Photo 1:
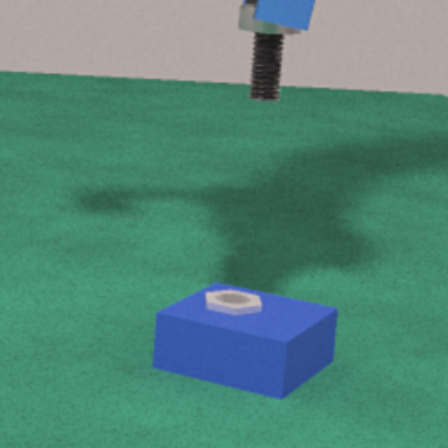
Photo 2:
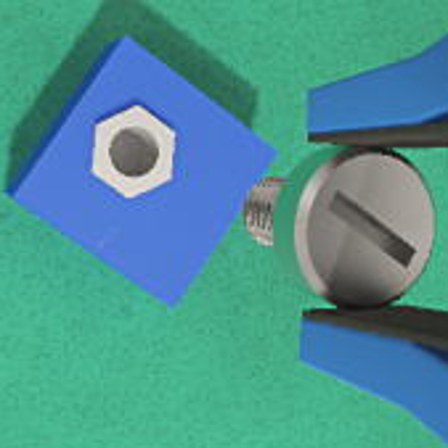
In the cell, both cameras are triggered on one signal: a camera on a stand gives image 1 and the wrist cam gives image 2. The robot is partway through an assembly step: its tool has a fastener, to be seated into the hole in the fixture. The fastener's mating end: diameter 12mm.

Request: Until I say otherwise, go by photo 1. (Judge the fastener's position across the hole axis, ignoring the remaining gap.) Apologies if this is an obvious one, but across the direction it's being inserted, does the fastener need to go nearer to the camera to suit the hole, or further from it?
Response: further
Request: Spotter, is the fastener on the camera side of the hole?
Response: Yes
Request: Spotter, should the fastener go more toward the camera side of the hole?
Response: No
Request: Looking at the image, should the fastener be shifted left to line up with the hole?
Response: Yes
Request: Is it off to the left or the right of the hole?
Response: right
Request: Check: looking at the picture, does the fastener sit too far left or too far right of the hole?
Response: Too far right
